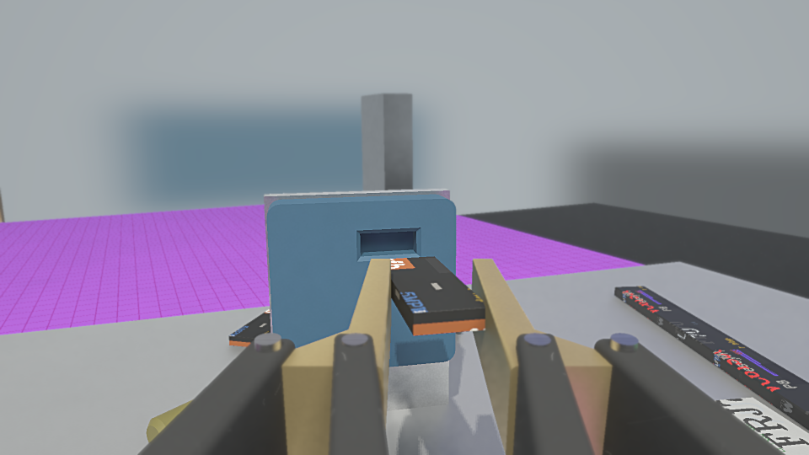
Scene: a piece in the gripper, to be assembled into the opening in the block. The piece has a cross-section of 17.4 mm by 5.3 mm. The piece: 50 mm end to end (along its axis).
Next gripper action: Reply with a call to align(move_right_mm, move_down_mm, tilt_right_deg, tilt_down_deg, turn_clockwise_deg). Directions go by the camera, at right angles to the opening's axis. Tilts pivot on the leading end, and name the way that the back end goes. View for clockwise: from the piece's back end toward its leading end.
align(-0.2, -0.5, 0, 0, 0)
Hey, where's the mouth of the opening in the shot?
x=389, y=244
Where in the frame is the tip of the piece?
x=406, y=266
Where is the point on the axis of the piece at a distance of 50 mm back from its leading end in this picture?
x=451, y=320
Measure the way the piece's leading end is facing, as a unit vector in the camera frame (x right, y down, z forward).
[-0.20, -0.17, 0.97]
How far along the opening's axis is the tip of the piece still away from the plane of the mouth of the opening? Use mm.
30.0 mm
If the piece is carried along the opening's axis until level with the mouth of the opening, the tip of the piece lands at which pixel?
x=389, y=245
